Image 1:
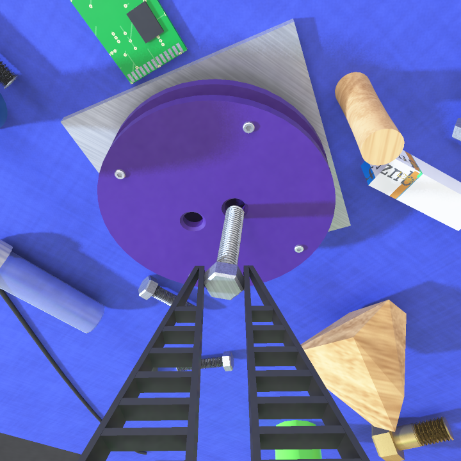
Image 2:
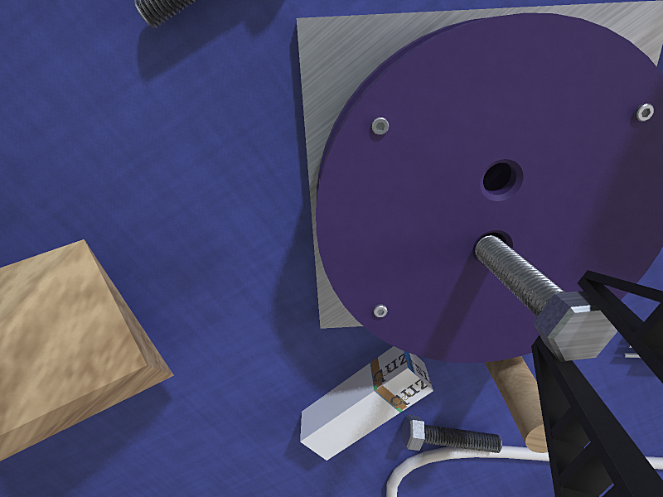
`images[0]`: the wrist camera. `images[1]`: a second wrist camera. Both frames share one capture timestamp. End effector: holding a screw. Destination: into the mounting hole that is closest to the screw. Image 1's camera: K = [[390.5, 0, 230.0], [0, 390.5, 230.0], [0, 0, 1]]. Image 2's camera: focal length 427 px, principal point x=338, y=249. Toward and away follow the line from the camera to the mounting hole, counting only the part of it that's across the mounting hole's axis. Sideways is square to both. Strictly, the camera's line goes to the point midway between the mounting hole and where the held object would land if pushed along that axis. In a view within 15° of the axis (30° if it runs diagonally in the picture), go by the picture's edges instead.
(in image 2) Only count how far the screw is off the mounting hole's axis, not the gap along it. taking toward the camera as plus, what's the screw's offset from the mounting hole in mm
+1 mm
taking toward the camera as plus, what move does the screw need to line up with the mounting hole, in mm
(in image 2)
-1 mm
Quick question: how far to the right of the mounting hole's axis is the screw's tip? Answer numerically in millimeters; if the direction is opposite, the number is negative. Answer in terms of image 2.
-1
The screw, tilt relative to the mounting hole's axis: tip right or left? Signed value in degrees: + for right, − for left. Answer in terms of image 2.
-5
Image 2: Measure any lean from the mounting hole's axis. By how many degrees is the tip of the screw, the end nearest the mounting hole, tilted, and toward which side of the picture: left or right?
5° to the left
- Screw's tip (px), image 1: x=235, y=212
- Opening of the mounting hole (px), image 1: x=235, y=208
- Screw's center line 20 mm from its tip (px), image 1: x=230, y=243
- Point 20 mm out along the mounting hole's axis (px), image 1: x=234, y=241
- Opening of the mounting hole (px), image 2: x=492, y=248
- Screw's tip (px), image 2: x=487, y=247
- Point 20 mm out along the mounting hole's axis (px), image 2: x=522, y=284
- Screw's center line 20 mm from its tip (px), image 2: x=523, y=279
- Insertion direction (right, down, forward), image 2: [-0.03, -0.44, 0.90]
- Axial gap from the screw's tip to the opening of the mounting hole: 0 mm
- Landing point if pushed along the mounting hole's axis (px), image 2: x=487, y=247
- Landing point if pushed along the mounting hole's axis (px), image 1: x=235, y=211
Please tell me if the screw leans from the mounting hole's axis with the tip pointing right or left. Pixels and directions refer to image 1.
Right
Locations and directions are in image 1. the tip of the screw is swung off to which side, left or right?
right
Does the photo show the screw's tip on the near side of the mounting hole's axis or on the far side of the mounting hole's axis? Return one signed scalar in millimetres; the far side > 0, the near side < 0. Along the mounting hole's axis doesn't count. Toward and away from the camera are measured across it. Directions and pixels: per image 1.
2
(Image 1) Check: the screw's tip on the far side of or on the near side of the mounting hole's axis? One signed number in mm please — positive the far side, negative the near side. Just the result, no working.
2
